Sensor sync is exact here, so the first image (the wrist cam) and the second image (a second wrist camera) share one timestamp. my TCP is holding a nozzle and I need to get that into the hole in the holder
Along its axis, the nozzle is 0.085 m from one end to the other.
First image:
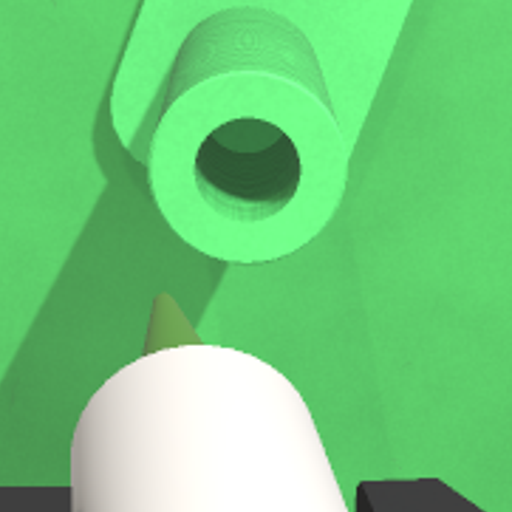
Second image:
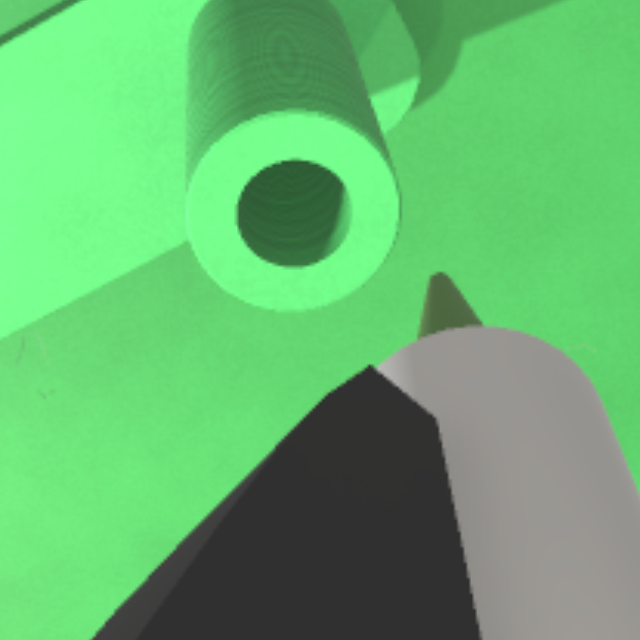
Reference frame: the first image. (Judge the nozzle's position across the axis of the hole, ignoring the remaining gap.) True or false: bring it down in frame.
False
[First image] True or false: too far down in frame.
True
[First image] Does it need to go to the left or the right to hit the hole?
right
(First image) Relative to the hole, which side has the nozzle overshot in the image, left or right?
Left
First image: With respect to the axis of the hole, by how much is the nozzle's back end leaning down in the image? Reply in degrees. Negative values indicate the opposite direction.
1
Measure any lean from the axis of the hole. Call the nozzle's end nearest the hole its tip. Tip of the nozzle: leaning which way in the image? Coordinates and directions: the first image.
Left
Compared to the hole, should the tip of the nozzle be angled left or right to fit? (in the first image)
Right.
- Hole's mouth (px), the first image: [247, 170]
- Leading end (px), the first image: [163, 303]
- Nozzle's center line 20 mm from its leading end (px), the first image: [177, 374]
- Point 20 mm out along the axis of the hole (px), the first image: [247, 213]
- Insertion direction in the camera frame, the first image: [0.12, -0.16, 0.98]
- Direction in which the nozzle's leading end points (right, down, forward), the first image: [0.00, -0.18, 0.98]
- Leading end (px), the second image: [440, 284]
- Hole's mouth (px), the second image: [294, 214]
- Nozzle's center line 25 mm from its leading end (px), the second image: [460, 382]
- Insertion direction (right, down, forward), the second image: [-0.08, -0.27, 0.96]
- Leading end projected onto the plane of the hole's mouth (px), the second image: [410, 199]
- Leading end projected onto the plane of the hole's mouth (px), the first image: [173, 244]
